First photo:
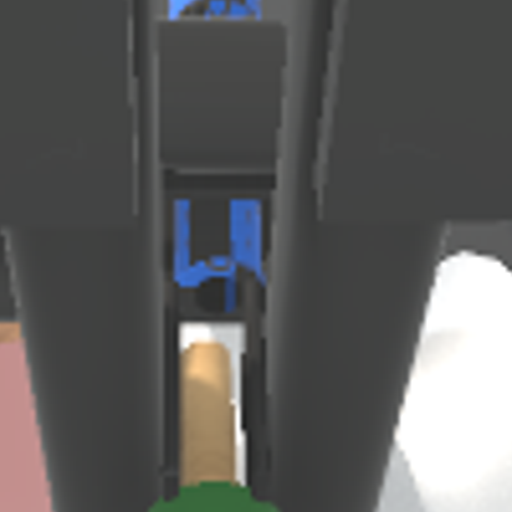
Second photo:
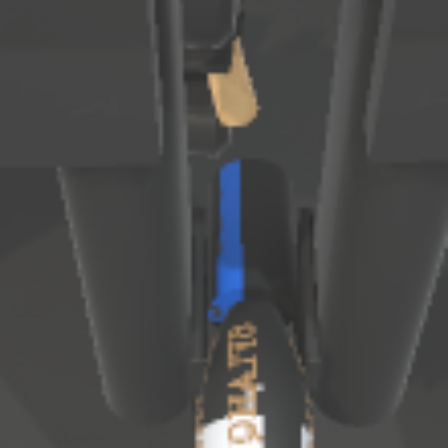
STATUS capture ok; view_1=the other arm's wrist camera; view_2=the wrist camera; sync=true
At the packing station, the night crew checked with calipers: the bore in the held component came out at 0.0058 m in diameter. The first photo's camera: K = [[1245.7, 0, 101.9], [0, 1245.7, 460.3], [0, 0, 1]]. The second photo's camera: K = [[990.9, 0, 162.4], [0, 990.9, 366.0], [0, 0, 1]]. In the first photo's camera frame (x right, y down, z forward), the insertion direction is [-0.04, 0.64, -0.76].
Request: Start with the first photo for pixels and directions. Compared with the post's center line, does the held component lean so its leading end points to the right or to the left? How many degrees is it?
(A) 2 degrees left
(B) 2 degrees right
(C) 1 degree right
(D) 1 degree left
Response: A
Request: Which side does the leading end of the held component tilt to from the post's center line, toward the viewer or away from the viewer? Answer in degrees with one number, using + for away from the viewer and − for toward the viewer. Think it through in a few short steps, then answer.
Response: Leading end at [218, 295]
50 mm back along its center line: [215, 46]
If it were straight, that would be at [207, 106]
The difference has a component of 62.5 px toward the viewer
At about 6.82 px/mm, that's 62.5 / 6.82 = 9.2 mm
Its tail end leans asin(9.2 / 50) = 11° that way, so its leading end points away from the viewer
So: 11
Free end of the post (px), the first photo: [205, 360]
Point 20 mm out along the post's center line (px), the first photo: [201, 262]
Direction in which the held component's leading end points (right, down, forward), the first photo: [-0.05, 0.77, -0.63]
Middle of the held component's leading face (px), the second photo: [250, 185]
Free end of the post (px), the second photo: [237, 111]
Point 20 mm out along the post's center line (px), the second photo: [269, 223]
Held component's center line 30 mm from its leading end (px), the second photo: [253, 386]
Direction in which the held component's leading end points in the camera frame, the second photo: [0.04, -0.85, 0.53]
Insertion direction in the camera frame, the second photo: [-0.15, -0.82, 0.55]
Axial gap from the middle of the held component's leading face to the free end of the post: 11.8 mm
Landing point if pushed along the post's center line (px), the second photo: [233, 121]
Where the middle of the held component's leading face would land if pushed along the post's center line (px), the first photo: [221, 355]
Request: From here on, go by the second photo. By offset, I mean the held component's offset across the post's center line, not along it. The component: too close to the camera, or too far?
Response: Too far
